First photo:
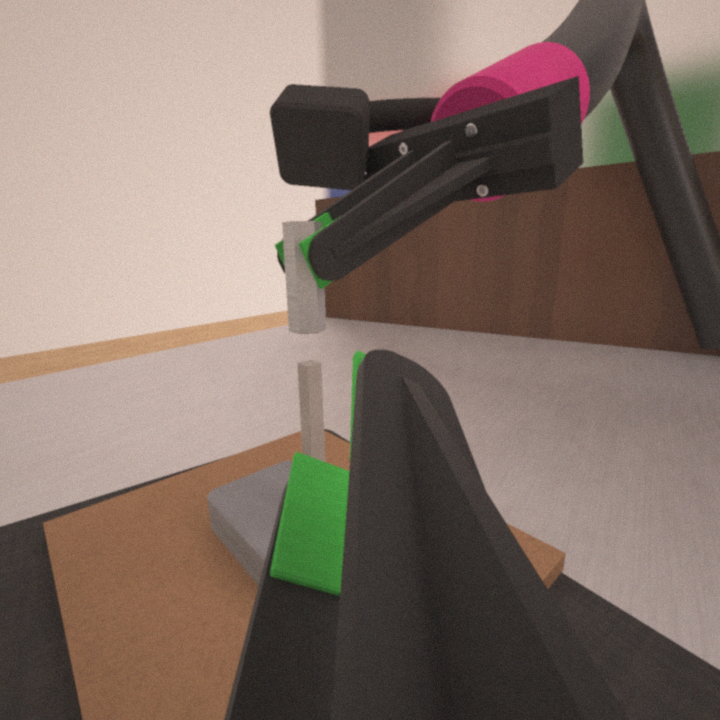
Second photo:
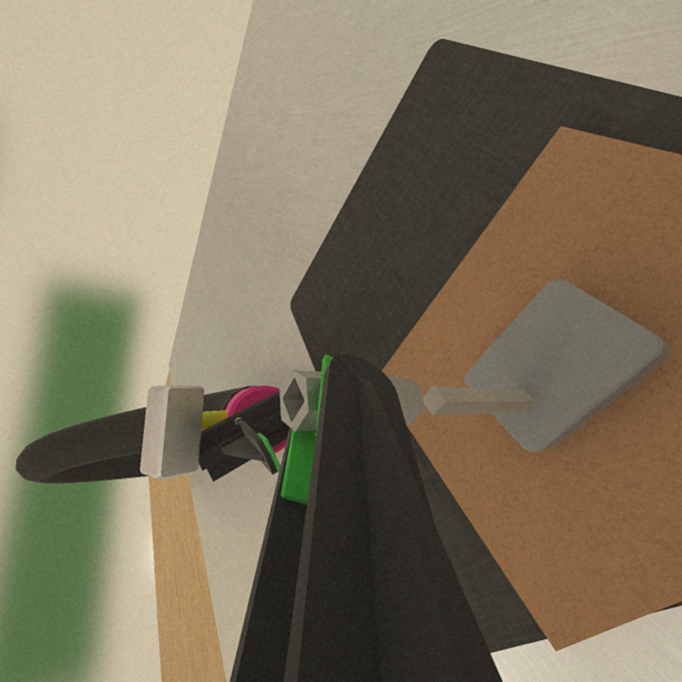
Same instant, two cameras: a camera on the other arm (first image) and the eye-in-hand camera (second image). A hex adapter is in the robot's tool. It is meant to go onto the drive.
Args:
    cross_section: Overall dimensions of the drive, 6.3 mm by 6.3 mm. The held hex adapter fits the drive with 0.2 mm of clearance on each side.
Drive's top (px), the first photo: [309, 362]
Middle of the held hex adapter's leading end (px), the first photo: [307, 330]
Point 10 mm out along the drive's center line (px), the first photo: [307, 335]
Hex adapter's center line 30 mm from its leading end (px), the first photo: [303, 240]
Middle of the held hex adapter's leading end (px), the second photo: [407, 400]
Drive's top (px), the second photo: [433, 400]
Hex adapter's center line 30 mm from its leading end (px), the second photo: [315, 399]
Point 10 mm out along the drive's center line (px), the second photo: [410, 400]
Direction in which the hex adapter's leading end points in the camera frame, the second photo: [0.79, 0.12, 0.60]
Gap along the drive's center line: 11.5 mm
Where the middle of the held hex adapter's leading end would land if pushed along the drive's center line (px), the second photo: [433, 400]
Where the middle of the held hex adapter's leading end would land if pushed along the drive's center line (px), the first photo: [309, 362]
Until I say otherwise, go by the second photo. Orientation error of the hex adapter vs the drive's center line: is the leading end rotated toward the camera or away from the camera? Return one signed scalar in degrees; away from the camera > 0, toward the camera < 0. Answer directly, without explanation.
0
